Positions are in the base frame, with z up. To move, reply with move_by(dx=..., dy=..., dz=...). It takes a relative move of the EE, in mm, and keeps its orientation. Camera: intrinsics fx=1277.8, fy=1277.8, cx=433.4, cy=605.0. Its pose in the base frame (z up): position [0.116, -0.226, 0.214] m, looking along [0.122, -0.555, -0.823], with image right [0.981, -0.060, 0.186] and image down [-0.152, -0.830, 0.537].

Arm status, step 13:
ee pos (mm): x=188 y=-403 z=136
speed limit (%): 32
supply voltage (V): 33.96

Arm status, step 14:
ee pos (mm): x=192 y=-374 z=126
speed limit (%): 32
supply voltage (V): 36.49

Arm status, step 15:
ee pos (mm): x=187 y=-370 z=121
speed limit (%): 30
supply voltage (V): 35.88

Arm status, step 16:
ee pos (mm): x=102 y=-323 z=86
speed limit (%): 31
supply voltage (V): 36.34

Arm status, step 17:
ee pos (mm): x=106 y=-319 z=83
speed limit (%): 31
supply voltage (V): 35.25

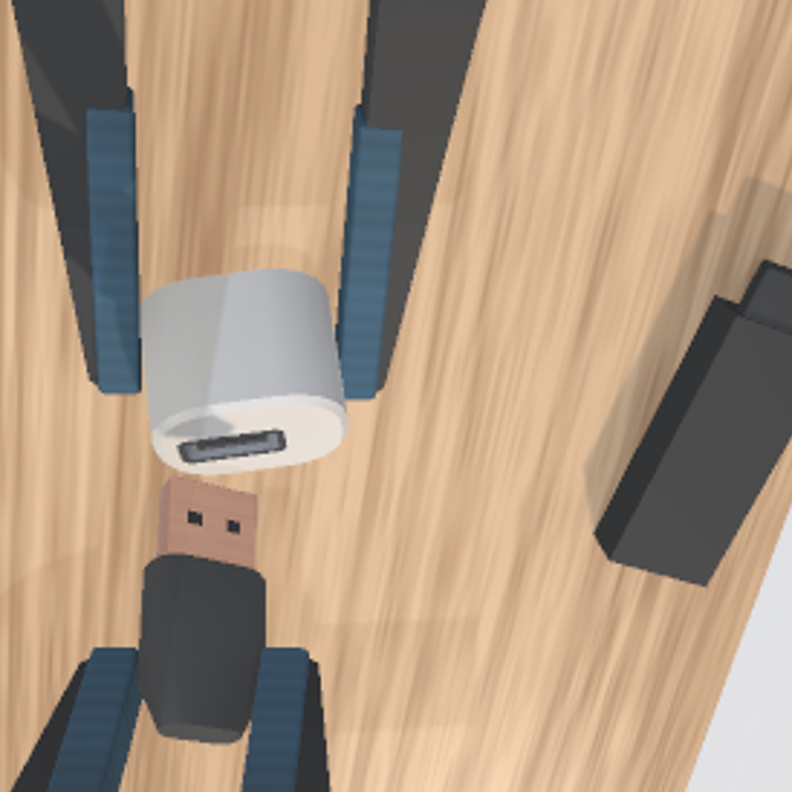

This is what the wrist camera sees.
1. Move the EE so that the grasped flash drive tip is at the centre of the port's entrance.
move_by(dx=4, dy=2, dz=-9)
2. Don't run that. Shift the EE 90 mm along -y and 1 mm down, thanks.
move_by(dx=0, dy=-90, dz=-1)
